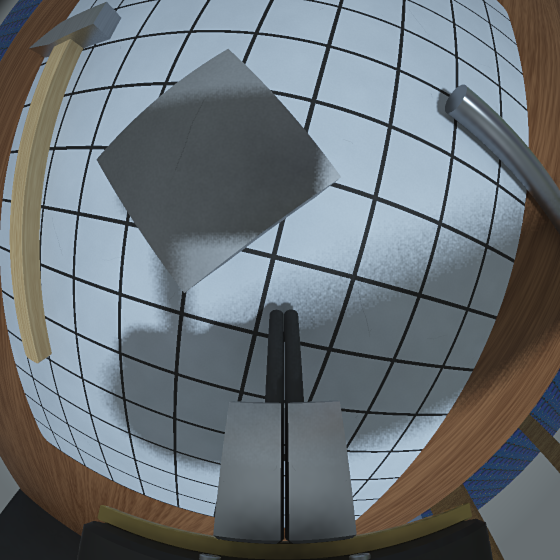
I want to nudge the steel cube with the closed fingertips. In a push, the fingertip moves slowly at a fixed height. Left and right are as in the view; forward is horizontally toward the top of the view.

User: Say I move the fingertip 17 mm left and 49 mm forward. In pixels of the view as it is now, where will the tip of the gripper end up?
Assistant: (246, 217)

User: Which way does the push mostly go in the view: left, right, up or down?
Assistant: up

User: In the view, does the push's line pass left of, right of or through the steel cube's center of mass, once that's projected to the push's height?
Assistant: Through it

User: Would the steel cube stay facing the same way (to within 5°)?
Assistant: Yes.
